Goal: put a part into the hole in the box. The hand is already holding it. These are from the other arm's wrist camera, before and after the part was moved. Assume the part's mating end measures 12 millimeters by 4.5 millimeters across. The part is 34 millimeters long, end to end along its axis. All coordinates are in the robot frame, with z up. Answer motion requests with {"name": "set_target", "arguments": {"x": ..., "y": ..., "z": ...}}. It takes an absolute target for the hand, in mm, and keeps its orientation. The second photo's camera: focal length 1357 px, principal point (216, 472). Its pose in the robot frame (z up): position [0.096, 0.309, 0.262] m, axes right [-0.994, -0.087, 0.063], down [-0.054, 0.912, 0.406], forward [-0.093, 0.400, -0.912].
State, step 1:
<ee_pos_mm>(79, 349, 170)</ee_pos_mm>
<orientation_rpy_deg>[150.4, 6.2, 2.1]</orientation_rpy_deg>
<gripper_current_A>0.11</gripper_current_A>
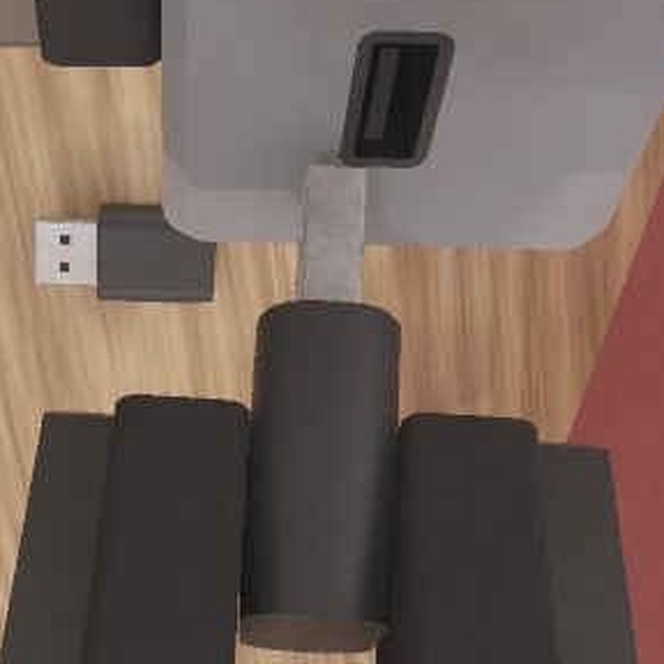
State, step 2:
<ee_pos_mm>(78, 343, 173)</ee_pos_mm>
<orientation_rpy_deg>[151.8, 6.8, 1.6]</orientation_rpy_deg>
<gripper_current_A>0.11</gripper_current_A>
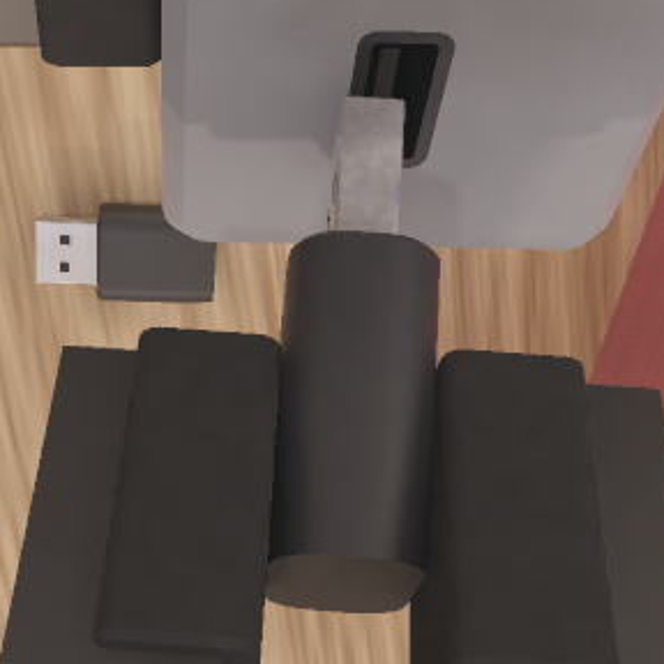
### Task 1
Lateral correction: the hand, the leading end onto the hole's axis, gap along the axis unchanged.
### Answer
{"name": "set_target", "arguments": {"x": 76, "y": 342, "z": 174}}
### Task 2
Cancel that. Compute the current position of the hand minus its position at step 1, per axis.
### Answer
(-1, -6, 3)
